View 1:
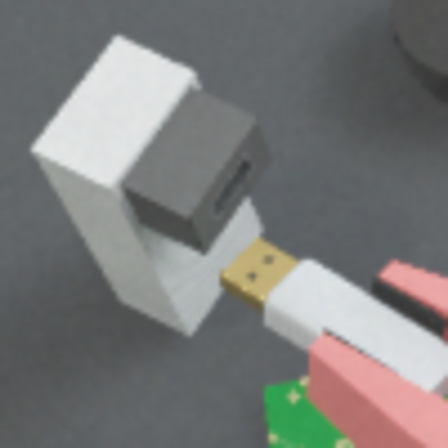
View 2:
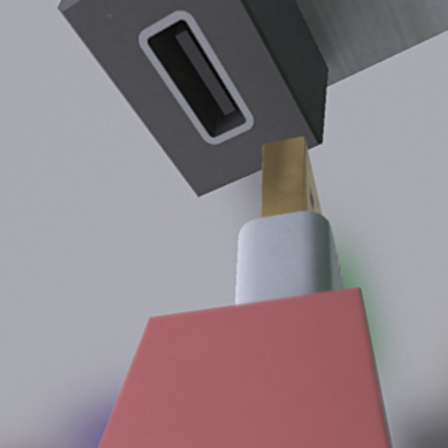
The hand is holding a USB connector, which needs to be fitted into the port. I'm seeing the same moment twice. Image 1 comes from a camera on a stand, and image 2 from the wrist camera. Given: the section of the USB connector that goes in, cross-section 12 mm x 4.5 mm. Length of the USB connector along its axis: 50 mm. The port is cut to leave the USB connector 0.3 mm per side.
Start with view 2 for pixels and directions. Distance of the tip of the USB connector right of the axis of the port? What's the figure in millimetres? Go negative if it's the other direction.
12
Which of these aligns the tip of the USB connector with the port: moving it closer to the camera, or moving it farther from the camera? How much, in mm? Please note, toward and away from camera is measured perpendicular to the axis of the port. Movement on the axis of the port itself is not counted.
4 mm closer
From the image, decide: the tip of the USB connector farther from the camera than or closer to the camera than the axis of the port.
farther
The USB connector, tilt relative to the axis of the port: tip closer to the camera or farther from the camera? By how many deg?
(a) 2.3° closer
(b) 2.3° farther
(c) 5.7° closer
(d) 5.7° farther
a
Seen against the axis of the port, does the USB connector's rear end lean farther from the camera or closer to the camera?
farther
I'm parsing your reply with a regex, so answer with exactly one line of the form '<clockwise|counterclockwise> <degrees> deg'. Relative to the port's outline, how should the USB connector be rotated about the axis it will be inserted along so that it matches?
counterclockwise 16.3 deg
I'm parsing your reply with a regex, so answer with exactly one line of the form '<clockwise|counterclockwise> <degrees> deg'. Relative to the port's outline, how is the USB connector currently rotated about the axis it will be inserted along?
clockwise 16.3 deg
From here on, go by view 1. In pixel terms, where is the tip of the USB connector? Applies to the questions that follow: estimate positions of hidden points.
[238, 261]
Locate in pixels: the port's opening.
[231, 187]
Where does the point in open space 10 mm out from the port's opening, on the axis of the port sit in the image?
[273, 207]
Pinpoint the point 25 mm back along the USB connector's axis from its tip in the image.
[338, 323]
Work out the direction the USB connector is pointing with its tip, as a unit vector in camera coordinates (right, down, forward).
[-0.84, -0.46, 0.28]
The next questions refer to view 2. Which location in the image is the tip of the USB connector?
[295, 185]
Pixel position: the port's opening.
[198, 82]
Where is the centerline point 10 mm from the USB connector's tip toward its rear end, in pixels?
[295, 251]
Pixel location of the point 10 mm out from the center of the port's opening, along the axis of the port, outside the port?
[184, 138]
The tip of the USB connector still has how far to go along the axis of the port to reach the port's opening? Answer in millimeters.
7 mm
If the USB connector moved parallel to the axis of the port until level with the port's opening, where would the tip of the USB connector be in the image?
[299, 144]
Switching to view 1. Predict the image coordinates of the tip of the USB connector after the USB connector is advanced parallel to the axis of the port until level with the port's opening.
[207, 246]
